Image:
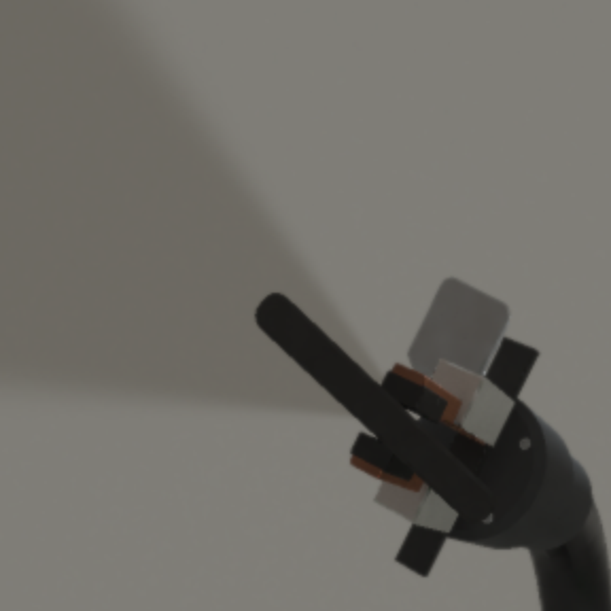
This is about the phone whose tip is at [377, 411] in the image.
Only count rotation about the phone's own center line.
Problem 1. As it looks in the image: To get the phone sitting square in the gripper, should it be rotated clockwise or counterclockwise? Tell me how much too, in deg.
16.6° counterclockwise
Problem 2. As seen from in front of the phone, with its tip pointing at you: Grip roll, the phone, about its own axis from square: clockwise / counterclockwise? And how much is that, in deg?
16.6° clockwise
